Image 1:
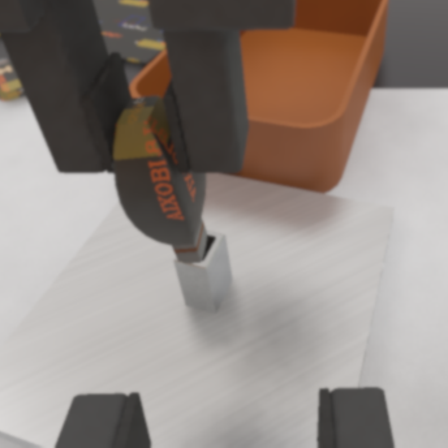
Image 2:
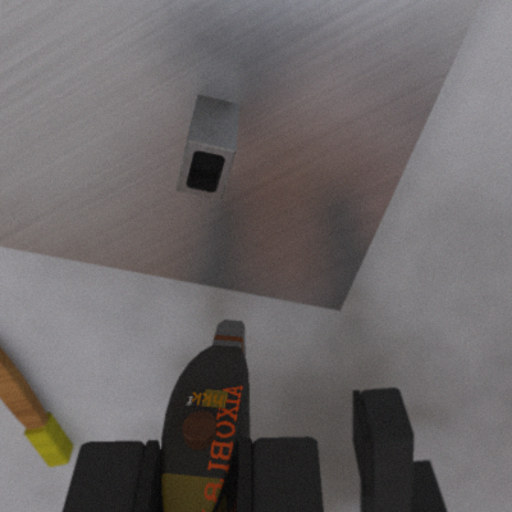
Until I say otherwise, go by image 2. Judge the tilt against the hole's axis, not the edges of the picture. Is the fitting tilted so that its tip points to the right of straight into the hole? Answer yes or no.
yes

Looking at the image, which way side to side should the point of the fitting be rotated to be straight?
Left

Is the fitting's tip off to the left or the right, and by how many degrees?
The right, 7°

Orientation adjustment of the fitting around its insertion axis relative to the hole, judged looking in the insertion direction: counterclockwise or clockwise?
clockwise

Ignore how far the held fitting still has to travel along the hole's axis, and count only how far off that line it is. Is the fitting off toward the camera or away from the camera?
away from the camera

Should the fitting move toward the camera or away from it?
toward

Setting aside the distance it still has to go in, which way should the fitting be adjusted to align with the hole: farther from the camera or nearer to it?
Nearer

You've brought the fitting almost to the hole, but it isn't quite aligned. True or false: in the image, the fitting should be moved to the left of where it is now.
True
